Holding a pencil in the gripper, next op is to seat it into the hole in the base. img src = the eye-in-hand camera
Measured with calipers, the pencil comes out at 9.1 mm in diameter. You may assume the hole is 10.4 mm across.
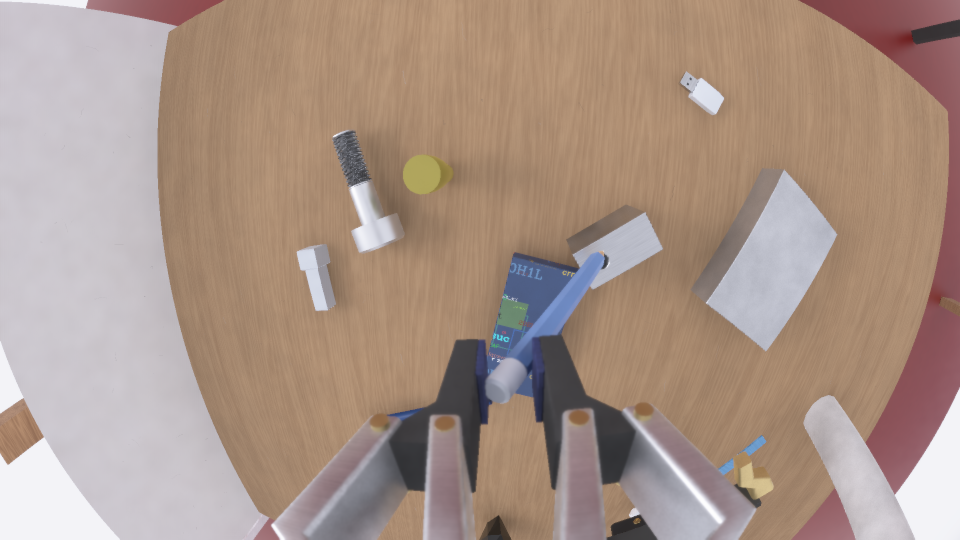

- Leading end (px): x=603, y=251
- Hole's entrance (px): x=600, y=261
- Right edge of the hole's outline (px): x=608, y=262
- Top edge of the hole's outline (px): x=601, y=253
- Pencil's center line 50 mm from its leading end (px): x=579, y=284
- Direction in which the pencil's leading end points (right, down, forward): [0.53, -0.36, 0.77]
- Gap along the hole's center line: 8.6 mm
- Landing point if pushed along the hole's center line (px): x=600, y=247
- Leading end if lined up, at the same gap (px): x=603, y=265
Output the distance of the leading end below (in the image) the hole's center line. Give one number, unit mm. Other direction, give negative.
-8.7
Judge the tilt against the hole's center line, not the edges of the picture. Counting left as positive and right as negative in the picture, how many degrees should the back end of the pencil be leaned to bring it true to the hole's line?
-23°
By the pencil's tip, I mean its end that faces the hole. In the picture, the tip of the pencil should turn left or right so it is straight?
left
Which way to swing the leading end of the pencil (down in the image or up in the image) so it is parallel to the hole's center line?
Down
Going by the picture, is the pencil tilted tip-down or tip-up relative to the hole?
tip-up
